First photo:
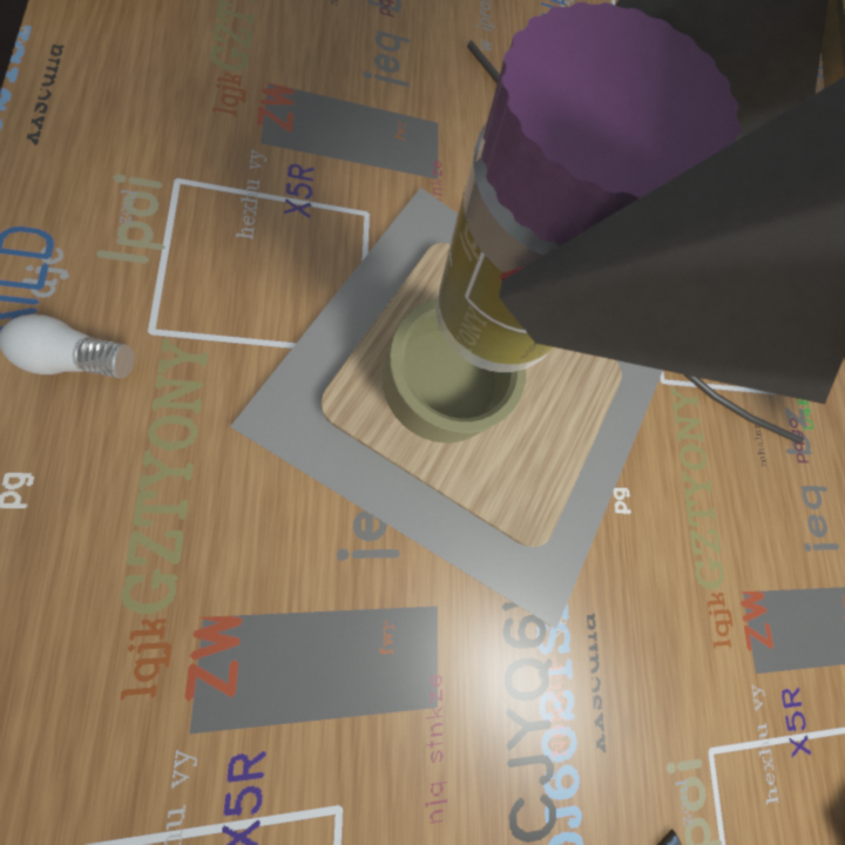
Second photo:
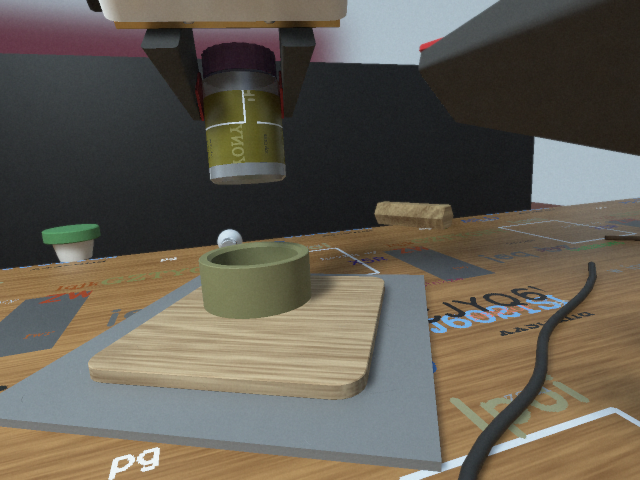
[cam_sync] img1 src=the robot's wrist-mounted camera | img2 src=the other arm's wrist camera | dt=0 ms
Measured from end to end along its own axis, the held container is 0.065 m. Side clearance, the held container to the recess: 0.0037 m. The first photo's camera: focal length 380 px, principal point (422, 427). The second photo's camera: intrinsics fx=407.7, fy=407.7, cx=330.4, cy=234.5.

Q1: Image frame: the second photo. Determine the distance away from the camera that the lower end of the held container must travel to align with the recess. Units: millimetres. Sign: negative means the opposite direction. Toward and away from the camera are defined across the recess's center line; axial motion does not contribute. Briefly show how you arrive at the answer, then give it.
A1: The second photo: lower end at (249, 181), recess at (255, 252)
The first photo: lower end at (497, 315), recess at (461, 361)
Let g be the gap along the axis, d the offset away from the second photo's camera, and s the offset to the right in the second photo
s ≈ 0.1 mm
In the second photo it looks 38.2 mm out along the axis: 0.97 g + 0.23 d = 38.2
In the first photo it looks -1.1 mm across the axis (right is positive): -0.86 d - 0.51 s = -1.1
Solving: g = 39.1 mm, d = 1.2 mm
Answer: -1.2

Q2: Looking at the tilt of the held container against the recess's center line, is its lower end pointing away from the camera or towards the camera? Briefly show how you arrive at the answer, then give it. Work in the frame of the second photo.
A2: If it were straight, the held container would be seen about 87° from end-on
It's seen about 94° from end-on
Its top leans 94 - 87 = 7° away from the camera, so its lower end points towards the camera
Answer: Towards

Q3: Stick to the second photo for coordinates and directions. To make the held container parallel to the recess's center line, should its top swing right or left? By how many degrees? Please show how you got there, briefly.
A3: Lower end at (249, 181)
50 mm back along its center line: (241, 86)
If it were straight, that would be at (240, 83)
The difference has a component of 0.3 px right
At about 1.96 px/mm, that's 0.3 / 1.96 = 0.2 mm
Its top leans asin(0.2 / 50) = 0° that way
Answer: 0°
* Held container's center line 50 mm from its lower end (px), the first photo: (574, 180)
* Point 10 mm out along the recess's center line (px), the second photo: (253, 235)
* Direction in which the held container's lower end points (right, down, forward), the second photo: [0.07, 0.99, 0.08]
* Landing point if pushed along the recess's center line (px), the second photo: (255, 252)
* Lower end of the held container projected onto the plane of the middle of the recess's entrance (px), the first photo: (458, 361)

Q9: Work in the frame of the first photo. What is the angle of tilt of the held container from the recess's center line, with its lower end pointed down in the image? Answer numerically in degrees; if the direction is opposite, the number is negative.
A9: 1

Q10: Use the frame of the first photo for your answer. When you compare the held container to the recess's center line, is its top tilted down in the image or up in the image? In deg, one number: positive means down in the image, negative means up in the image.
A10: -1
